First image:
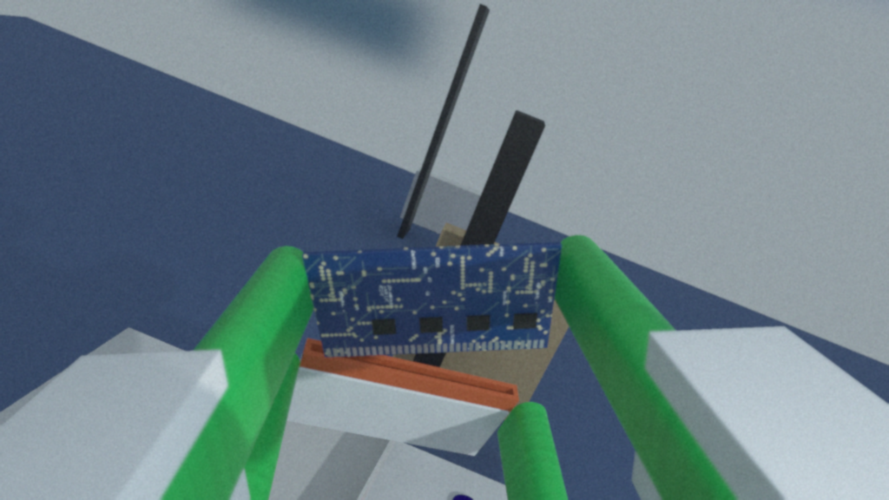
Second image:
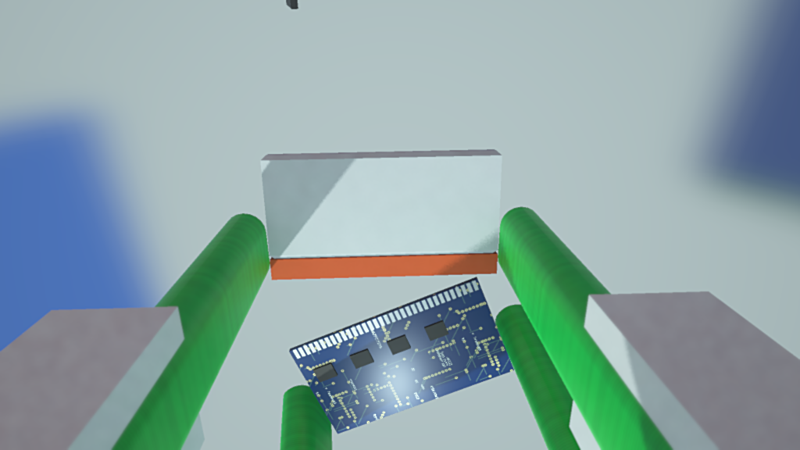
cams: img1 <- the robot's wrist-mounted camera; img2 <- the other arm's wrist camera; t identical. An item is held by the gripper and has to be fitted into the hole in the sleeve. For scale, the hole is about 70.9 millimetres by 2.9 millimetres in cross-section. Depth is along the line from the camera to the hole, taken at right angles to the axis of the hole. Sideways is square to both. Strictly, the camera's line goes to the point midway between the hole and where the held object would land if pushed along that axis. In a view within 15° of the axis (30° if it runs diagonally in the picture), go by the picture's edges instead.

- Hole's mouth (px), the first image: (416, 370)
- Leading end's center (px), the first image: (436, 351)
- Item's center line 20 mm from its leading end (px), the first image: (434, 303)
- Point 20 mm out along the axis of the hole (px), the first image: (438, 332)
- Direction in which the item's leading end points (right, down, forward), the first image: [0.02, 0.80, 0.60]
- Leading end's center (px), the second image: (380, 314)
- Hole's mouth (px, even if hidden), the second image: (384, 273)
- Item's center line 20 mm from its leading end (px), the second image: (403, 359)
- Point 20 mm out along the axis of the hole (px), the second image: (386, 327)
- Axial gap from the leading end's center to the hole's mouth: 14.0 mm
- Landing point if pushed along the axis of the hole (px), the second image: (379, 275)
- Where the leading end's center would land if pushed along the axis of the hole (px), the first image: (421, 376)
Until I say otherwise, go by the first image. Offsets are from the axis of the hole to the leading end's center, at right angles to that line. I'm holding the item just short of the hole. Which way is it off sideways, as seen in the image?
Right.
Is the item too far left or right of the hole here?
right
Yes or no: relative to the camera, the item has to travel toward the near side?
No
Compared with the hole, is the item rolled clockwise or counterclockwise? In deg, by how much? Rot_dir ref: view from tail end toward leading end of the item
1° counterclockwise
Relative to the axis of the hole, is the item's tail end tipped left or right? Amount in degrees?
22° left
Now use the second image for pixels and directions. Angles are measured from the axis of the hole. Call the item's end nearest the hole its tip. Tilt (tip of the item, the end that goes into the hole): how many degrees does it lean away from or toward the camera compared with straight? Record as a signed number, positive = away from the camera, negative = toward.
-4°
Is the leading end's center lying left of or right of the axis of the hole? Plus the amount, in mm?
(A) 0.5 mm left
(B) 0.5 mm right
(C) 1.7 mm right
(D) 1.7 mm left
D
